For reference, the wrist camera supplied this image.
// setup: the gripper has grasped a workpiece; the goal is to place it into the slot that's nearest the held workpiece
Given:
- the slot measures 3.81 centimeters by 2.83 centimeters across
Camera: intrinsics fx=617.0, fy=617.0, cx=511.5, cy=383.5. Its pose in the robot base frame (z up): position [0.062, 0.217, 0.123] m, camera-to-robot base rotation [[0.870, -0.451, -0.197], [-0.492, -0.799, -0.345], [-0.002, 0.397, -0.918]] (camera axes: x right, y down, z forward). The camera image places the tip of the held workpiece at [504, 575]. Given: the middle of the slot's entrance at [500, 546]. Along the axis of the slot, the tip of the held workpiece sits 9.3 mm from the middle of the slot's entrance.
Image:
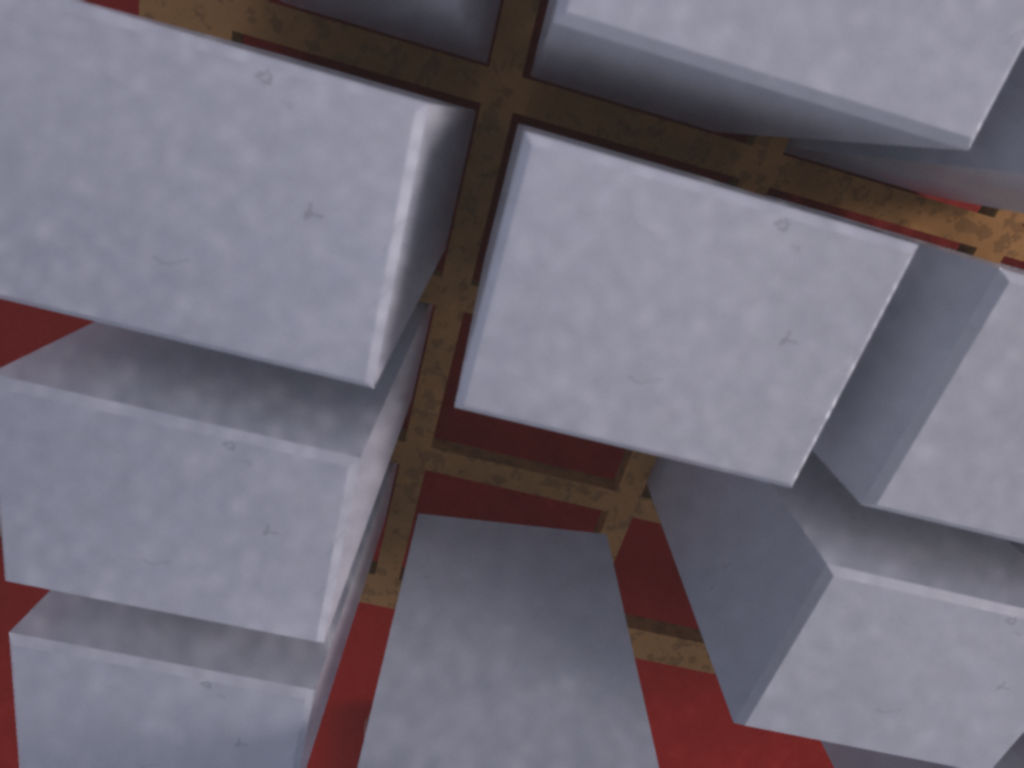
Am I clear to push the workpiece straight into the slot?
No. Roll the workpiece 7 degrees clockwise, as seen from its rear end. Then push it straight in.
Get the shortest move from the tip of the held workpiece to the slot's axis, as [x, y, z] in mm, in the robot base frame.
[-1.1, 0.0, 0.0]
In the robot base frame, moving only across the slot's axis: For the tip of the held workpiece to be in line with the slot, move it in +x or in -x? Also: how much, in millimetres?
1.1 mm -x
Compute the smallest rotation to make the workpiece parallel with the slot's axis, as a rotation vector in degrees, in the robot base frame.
[0, 0, 0]
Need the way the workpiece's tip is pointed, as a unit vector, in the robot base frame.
[0.00, 0.00, -1.00]
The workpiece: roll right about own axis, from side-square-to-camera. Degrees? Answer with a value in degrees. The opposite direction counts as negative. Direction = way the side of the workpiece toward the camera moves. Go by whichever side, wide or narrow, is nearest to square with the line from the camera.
6
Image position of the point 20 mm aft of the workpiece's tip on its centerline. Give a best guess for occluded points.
[503, 657]
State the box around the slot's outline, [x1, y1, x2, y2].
[398, 470, 608, 615]
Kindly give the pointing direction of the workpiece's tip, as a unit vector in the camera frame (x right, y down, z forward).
[0.00, -0.40, 0.92]
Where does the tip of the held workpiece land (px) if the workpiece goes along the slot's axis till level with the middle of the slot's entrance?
[505, 544]
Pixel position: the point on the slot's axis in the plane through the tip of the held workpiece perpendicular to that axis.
[499, 577]
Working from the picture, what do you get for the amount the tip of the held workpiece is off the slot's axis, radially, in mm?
1.1
